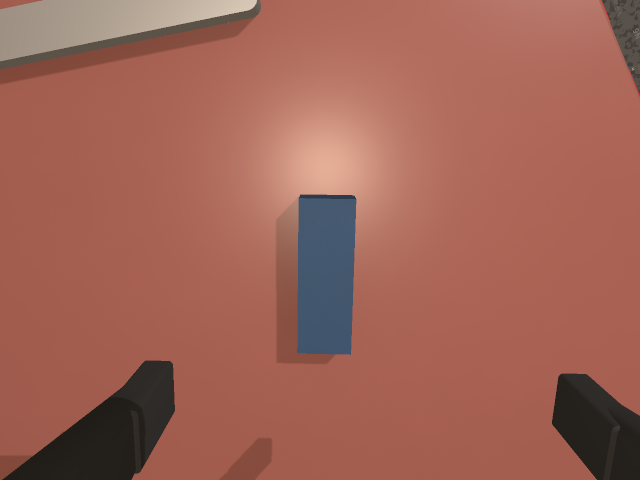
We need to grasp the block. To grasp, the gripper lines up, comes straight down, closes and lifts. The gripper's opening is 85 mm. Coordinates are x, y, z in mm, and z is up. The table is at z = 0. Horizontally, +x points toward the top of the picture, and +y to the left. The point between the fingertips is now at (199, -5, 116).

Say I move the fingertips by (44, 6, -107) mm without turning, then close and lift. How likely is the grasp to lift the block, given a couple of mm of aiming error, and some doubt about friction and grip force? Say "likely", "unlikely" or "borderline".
unlikely

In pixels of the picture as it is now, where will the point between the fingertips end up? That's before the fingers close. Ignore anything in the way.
(331, 168)

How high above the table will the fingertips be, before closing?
9 mm
